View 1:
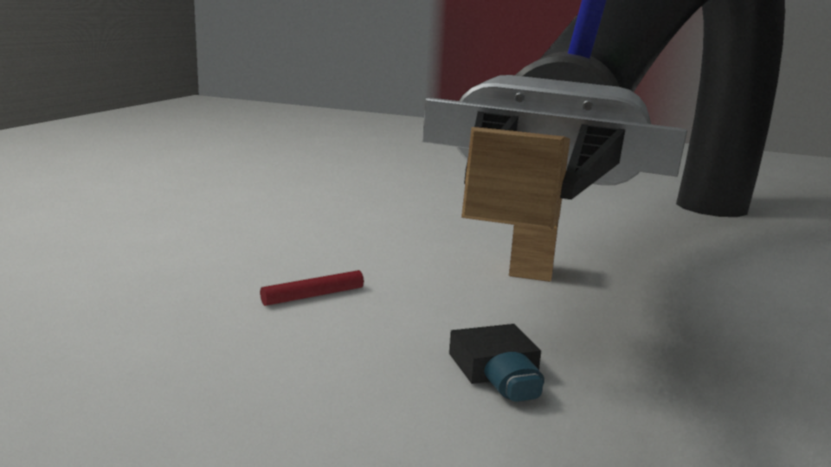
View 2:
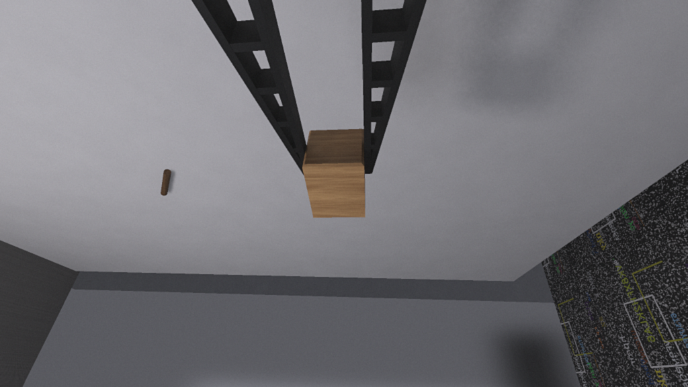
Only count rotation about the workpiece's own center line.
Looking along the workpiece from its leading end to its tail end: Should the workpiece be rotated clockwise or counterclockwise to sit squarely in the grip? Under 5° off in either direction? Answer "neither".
neither
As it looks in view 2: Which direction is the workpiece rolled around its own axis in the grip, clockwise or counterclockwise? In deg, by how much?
Clockwise, 2°
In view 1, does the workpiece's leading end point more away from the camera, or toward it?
Toward
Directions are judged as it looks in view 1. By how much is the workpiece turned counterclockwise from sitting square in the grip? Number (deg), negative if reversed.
2
